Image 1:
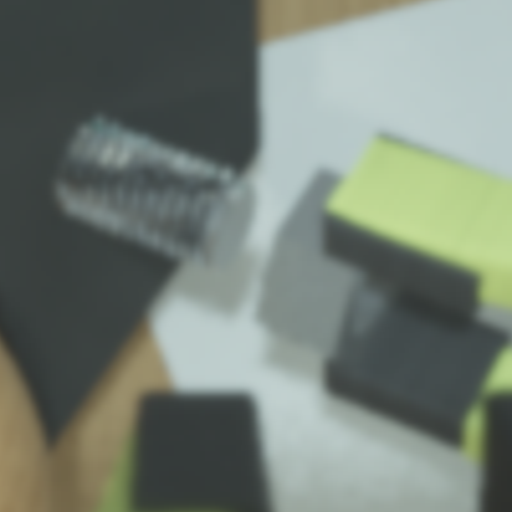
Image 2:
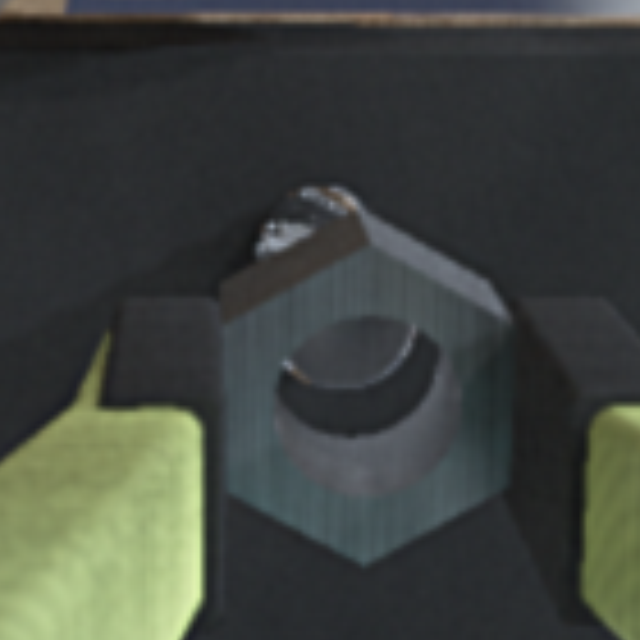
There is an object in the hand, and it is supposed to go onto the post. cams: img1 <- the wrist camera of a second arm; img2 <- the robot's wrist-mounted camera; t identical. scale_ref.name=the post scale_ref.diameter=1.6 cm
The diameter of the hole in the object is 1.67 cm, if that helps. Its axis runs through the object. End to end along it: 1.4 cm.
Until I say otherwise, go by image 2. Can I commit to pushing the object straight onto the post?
Yes. It's lined up and straight, so guide it straight on.
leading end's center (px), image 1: [297, 252]
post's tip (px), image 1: [236, 228]
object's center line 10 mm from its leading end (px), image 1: [355, 275]
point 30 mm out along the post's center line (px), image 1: [410, 298]
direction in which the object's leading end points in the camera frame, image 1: [-0.88, -0.34, 0.33]
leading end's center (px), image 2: [353, 355]
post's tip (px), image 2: [342, 319]
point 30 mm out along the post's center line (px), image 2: [375, 430]
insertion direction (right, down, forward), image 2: [-0.05, -0.16, 0.99]
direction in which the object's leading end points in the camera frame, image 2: [-0.05, -0.15, 0.99]
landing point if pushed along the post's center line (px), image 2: [342, 321]
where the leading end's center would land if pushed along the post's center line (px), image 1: [236, 227]
